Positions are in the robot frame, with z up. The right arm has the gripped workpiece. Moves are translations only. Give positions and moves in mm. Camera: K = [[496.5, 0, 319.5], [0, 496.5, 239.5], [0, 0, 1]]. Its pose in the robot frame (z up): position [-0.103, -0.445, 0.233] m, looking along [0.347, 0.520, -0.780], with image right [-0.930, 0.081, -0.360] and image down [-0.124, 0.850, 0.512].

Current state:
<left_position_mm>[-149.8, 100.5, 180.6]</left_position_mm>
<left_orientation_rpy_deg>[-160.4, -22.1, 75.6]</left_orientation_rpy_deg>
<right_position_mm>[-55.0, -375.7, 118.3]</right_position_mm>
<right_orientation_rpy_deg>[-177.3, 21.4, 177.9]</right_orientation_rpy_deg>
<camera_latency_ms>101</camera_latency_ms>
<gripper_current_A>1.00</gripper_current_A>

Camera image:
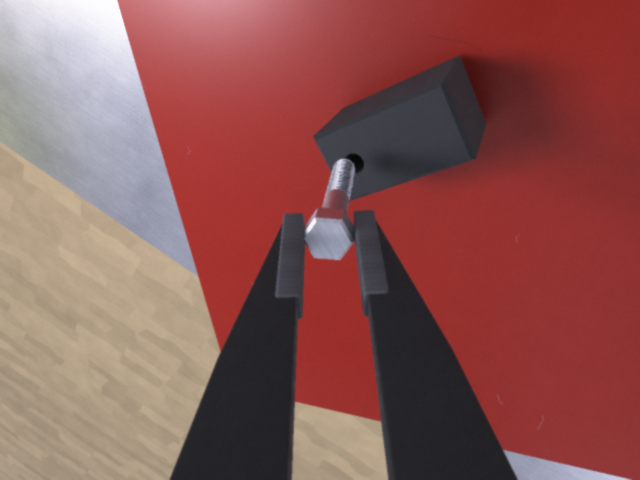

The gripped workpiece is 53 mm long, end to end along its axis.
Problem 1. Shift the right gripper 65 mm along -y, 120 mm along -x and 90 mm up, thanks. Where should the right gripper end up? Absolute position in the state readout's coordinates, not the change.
[-175.0, -440.7, 208.3]
